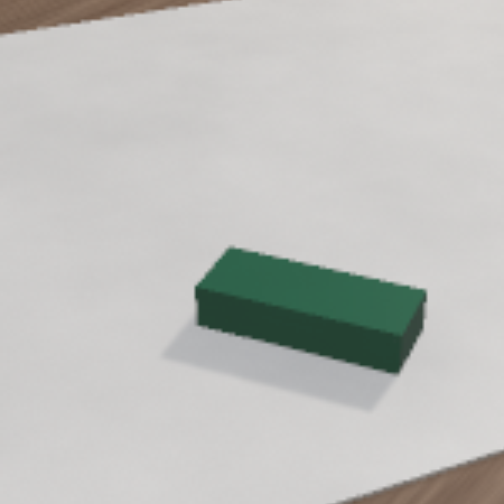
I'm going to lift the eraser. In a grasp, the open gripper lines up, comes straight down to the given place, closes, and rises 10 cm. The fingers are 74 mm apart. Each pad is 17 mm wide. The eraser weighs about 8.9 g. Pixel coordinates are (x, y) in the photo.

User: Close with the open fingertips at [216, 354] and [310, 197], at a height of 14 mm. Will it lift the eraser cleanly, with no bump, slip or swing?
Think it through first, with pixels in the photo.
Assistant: Way in: clear.
Between the pads: nothing. They close 3 mm short of it.
Answer: No.
